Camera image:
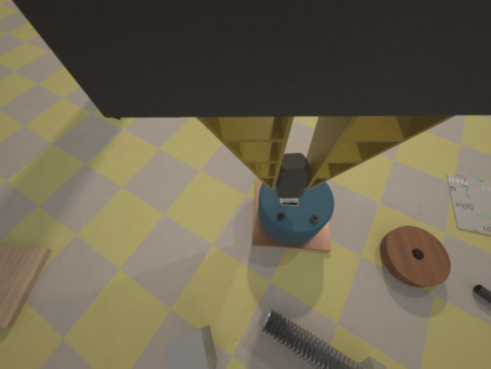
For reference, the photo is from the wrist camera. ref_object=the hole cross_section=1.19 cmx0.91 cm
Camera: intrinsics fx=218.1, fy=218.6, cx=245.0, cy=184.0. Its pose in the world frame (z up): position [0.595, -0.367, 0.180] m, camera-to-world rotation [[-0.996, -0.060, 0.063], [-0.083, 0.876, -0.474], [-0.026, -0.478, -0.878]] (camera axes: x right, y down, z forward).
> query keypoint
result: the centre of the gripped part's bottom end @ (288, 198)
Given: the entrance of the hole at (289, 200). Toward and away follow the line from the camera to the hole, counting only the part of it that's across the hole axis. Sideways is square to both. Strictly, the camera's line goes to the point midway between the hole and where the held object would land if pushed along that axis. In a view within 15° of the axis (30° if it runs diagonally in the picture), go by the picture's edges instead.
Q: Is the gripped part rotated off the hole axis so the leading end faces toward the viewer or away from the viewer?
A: Away
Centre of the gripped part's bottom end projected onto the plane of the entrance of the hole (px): (286, 203)
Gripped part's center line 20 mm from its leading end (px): (290, 185)
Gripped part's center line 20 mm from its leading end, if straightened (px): (292, 184)
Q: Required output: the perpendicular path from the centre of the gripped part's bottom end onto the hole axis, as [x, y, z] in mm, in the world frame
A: [-2.2, -2.4, 0.0]
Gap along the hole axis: 8.7 mm
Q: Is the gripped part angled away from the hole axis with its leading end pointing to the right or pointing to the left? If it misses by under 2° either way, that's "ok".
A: Right
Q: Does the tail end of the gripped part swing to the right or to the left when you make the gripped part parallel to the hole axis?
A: Right
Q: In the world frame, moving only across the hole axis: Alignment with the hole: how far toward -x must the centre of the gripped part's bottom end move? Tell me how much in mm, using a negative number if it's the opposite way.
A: +2.2
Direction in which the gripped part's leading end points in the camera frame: [0.12, 0.47, 0.87]
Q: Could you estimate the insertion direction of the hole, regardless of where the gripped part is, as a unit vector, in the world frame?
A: [0.00, 0.00, -1.00]
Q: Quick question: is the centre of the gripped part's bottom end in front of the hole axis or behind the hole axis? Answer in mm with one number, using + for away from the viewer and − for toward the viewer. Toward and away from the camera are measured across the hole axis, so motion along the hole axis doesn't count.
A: -3.0
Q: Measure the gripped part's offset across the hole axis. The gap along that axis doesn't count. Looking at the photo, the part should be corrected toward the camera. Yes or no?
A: No
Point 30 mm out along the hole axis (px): (296, 180)
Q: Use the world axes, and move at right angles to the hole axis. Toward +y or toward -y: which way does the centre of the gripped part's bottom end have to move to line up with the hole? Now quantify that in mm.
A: 2.4 mm -y
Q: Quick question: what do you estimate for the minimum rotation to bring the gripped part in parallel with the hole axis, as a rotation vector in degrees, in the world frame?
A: [1, -5, 0]
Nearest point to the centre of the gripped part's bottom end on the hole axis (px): (291, 195)
